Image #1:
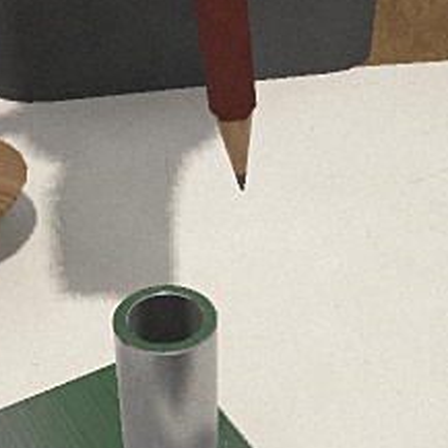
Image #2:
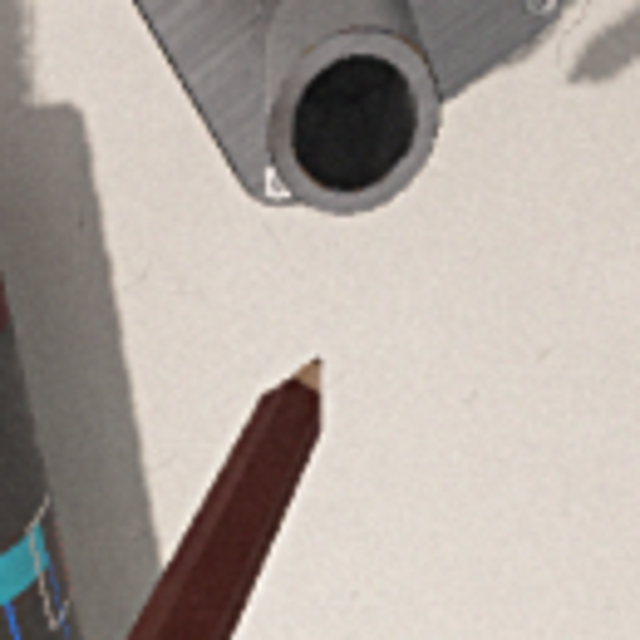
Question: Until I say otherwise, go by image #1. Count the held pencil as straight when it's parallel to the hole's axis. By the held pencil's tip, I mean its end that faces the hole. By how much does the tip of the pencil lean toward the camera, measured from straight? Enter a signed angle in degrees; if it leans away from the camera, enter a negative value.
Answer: -11°
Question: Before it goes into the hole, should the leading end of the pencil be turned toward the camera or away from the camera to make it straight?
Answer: toward
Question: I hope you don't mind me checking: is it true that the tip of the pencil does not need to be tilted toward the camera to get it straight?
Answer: No
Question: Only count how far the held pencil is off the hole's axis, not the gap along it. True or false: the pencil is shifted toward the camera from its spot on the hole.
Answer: True
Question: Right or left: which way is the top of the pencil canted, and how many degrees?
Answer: Left, 6 degrees
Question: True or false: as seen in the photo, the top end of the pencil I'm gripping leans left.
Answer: True
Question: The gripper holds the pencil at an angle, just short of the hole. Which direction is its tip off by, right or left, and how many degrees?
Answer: Right, 6 degrees
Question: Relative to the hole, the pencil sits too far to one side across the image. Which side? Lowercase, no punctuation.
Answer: right
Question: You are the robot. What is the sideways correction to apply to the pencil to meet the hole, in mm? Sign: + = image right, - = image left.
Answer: -15 mm
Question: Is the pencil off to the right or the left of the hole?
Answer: It's off to the right.
